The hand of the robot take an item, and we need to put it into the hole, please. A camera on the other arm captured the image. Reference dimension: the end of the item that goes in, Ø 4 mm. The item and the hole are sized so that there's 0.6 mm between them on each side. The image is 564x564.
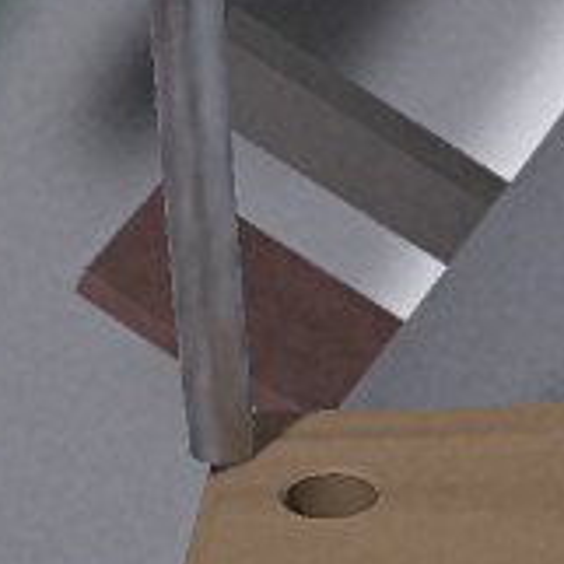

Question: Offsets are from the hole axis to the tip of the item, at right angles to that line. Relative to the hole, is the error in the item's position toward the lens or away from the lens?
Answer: Away from the lens

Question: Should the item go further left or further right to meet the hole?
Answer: right

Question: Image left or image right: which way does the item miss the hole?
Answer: Image left
